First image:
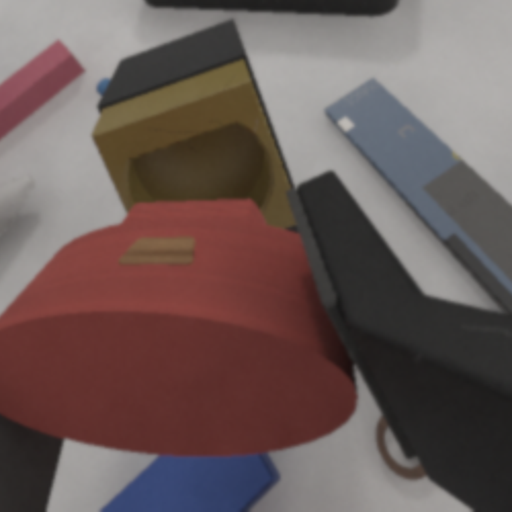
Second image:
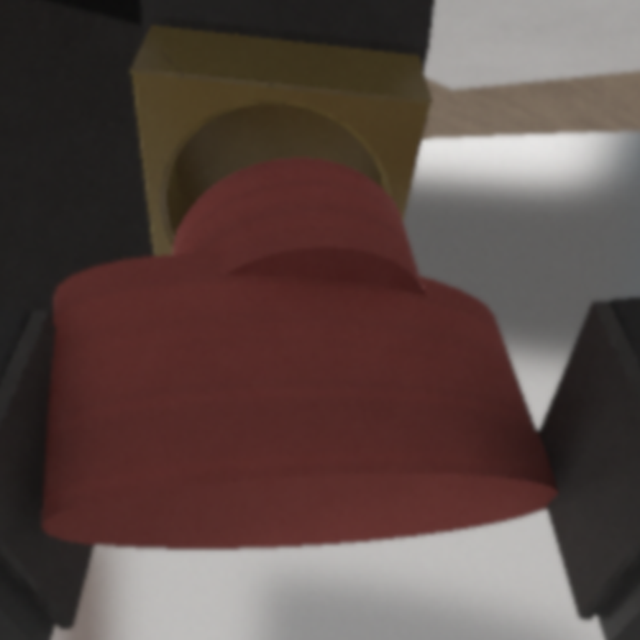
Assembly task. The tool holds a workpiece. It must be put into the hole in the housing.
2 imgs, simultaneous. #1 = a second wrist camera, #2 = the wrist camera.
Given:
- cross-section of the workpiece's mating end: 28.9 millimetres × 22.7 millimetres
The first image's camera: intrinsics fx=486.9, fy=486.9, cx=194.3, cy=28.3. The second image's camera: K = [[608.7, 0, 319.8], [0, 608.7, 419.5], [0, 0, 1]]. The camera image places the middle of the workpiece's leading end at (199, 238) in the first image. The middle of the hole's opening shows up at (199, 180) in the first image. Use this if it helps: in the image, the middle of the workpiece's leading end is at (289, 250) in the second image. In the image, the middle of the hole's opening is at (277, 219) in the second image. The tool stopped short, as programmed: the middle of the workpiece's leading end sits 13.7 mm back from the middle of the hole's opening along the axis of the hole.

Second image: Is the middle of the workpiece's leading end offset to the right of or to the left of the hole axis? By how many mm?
right, 1.8 mm
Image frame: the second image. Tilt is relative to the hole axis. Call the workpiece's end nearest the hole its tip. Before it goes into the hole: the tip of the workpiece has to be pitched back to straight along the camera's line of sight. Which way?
Away from the lens
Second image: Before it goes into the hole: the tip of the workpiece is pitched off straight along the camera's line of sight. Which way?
Toward the lens
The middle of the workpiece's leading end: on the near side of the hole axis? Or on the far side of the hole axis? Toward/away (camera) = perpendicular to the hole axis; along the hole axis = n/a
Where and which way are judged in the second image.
near side
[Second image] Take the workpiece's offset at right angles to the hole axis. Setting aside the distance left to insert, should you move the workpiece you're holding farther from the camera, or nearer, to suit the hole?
Farther
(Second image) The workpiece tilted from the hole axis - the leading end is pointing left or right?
left
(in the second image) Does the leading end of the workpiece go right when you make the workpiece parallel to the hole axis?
yes
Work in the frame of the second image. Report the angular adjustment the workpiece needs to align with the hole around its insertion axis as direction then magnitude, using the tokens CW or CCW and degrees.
CCW 12
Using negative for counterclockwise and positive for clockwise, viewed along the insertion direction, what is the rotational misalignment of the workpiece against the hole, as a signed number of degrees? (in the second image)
+12°
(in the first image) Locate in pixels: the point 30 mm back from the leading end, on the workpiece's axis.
(152, 352)
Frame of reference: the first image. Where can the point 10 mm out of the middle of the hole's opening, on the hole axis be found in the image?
(199, 206)
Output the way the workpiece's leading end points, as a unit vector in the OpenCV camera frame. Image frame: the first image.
[0.22, -0.11, 0.97]
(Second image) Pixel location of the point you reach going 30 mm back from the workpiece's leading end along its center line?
(329, 466)
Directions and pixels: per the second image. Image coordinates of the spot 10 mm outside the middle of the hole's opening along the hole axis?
(275, 261)
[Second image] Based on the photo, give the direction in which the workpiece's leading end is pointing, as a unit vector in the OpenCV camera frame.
[-0.16, -0.87, 0.46]
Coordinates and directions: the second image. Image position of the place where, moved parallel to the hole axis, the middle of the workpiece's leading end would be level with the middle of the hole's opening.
(291, 193)
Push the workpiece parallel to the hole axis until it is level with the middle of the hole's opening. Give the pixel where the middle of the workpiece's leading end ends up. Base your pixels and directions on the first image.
(198, 199)
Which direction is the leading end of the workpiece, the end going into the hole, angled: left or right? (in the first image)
right
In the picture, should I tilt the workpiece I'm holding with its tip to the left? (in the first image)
Yes
